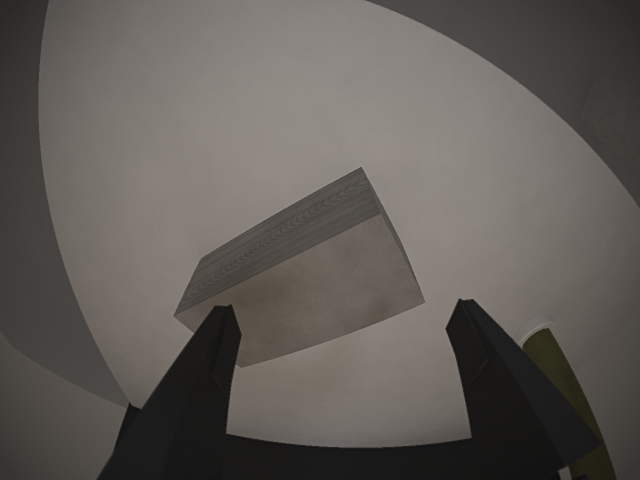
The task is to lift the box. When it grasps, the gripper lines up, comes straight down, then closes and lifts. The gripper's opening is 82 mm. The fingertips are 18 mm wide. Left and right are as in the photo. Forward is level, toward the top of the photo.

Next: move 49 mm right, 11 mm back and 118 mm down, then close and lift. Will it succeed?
No.

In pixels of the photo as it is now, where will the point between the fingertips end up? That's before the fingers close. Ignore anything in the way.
(398, 201)

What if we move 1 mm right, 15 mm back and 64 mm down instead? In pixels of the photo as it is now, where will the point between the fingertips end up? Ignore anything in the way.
(339, 249)

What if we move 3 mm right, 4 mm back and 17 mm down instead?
(350, 296)

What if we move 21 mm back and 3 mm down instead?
(344, 347)

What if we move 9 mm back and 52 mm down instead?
(338, 255)
